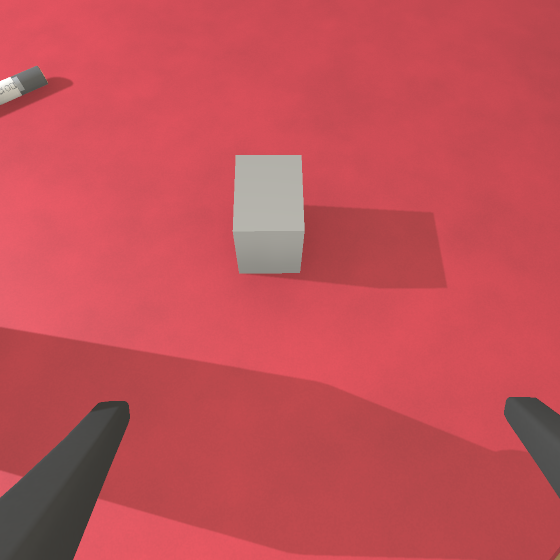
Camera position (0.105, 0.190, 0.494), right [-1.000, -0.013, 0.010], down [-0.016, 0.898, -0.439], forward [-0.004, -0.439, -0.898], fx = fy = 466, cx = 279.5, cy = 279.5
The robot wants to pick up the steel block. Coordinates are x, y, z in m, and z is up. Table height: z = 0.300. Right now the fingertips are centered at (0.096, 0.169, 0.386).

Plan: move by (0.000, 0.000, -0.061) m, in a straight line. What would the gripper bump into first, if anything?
Nothing

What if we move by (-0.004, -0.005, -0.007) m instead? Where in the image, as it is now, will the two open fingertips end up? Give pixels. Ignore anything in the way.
(156, 396) and (504, 392)
